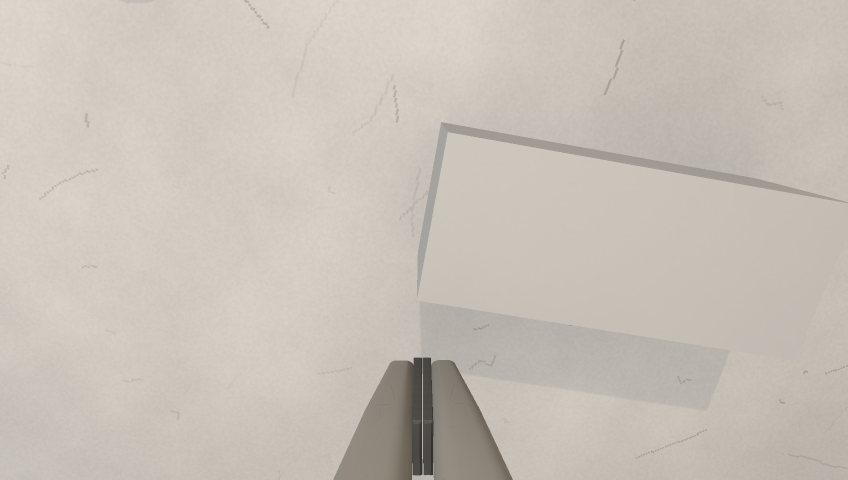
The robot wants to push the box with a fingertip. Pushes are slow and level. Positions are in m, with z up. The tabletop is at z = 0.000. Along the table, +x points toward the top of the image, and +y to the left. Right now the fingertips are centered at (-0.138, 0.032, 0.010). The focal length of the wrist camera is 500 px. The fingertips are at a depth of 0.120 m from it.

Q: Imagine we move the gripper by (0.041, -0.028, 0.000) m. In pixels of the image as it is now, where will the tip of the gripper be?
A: (552, 215)

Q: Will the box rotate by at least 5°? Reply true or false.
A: true

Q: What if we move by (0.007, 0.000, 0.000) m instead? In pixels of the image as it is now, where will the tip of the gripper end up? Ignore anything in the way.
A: (422, 355)
